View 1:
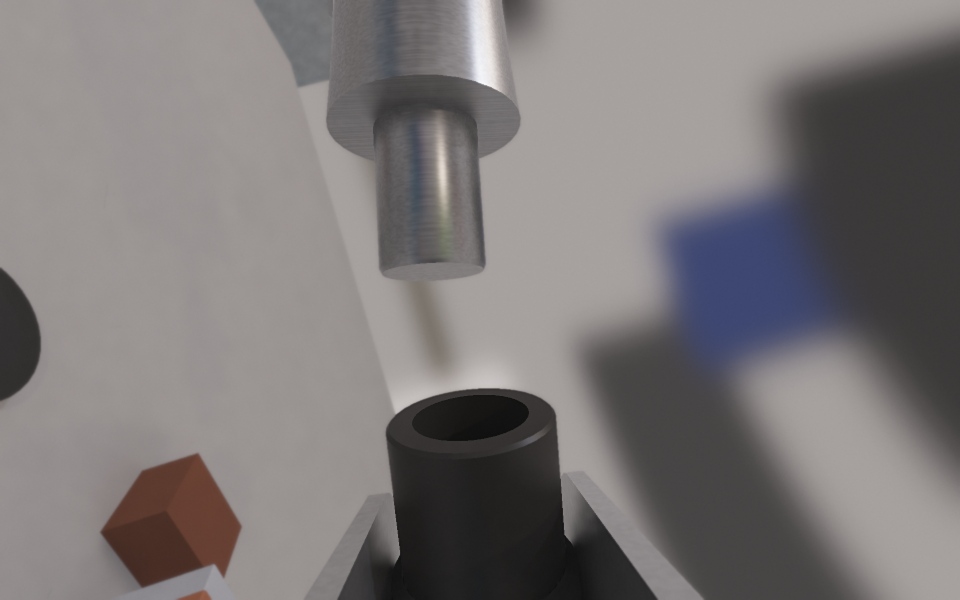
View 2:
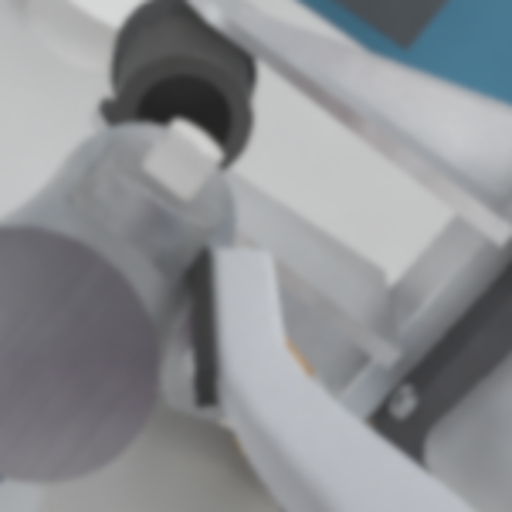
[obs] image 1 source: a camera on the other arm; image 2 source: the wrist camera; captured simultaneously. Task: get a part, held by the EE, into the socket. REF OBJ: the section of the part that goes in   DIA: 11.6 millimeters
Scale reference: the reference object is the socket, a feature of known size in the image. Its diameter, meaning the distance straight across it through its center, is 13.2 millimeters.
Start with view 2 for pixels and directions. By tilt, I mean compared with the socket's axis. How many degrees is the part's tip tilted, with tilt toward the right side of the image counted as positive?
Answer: 10.9°
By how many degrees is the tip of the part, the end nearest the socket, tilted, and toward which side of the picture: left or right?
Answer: 10.9° to the right
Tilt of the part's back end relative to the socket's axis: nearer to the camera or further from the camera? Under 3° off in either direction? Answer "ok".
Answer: Nearer
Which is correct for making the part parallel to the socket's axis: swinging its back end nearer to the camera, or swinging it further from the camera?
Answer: Further
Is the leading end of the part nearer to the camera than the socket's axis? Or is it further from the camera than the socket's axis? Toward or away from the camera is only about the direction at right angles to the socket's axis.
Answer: Further
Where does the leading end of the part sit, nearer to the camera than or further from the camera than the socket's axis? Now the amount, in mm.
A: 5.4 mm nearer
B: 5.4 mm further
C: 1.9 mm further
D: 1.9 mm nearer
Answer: C
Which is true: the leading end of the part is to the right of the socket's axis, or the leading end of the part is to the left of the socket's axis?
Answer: Left
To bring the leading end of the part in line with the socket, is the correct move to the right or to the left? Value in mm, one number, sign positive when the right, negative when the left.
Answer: +1.7
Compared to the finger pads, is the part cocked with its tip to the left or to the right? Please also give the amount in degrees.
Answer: Right, 10.2°
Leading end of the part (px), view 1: (433, 272)
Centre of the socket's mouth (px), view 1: (470, 415)
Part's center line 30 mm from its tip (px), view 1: (419, 18)
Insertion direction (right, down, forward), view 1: [0.09, 0.99, 0.14]
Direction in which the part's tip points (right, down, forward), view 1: [0.06, 0.99, -0.11]
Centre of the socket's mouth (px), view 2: (183, 120)
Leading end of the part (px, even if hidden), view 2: (170, 183)
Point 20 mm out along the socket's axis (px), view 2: (183, 181)
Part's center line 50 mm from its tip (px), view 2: (52, 324)
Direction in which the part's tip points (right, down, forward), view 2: [0.17, -0.20, 0.97]
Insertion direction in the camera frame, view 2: [-0.01, -0.38, 0.93]
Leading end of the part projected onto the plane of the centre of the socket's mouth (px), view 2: (171, 133)
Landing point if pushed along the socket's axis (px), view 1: (448, 416)
